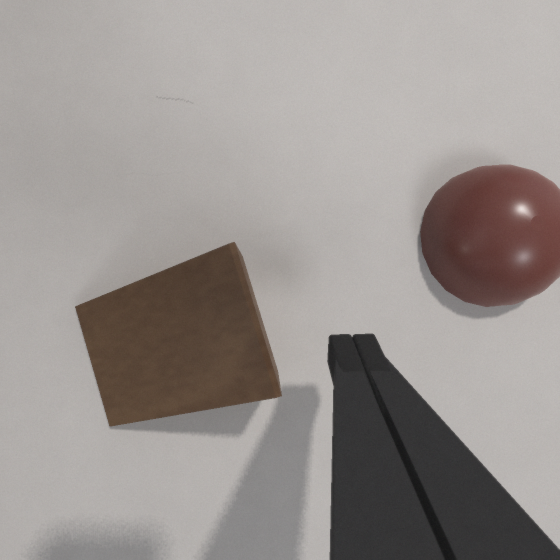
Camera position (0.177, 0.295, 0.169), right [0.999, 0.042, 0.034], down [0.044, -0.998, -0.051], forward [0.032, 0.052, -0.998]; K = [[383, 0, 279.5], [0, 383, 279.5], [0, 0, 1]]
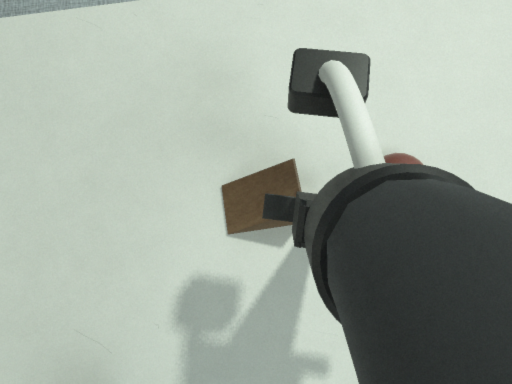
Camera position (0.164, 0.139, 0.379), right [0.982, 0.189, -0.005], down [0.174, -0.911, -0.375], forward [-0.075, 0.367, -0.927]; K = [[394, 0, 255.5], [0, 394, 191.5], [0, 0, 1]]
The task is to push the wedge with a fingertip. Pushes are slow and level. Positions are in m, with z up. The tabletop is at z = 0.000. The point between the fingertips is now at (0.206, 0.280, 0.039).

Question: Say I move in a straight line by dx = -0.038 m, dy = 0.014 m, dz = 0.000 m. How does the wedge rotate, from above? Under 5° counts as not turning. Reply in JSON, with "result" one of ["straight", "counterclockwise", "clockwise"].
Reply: {"result": "counterclockwise"}

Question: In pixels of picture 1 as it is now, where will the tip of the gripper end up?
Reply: (238, 300)

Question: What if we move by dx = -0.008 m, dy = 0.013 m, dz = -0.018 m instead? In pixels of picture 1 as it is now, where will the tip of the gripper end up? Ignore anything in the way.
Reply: (320, 306)
